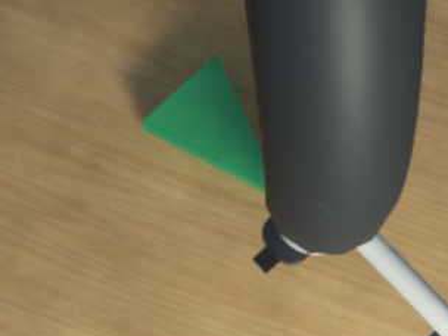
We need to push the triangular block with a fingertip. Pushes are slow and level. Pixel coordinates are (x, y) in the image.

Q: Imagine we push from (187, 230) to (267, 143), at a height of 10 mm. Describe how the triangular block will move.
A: It slides, and turns counterclockwise by about 45° (seen from above).
